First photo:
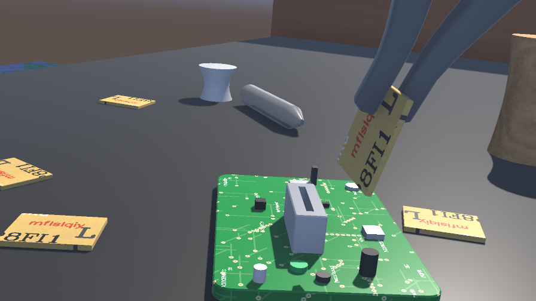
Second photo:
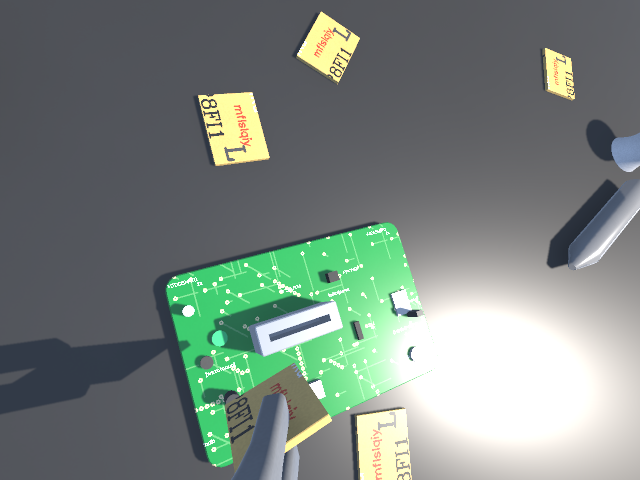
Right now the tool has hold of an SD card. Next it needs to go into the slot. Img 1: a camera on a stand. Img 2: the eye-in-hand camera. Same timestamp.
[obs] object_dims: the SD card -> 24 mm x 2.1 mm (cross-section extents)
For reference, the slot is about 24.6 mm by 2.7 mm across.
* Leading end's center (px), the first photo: x=352, y=178
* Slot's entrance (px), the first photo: x=305, y=198
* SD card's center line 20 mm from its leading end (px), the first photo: x=376, y=122
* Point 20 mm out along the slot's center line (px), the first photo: x=311, y=145
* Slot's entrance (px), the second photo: x=300, y=327
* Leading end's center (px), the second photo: x=261, y=385
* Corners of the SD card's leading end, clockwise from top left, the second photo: x=224, y=404, x=294, y=362, x=296, y=367, x=227, y=410
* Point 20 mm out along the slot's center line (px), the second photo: x=318, y=328
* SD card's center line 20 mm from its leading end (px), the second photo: x=274, y=420
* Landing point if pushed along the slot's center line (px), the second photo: x=252, y=377
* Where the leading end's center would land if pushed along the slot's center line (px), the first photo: x=347, y=223
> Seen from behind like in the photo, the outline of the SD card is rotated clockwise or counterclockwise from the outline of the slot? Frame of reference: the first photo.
counterclockwise
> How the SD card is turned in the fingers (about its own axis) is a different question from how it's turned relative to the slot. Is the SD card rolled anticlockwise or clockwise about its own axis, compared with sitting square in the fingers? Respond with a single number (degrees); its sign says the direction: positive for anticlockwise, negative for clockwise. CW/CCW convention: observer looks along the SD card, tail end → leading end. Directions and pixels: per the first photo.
13
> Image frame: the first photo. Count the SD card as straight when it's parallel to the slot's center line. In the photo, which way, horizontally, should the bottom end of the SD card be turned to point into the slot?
Right
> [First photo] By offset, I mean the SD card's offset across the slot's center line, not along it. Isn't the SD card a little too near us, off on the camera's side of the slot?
Yes
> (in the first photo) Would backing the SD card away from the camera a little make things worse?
No
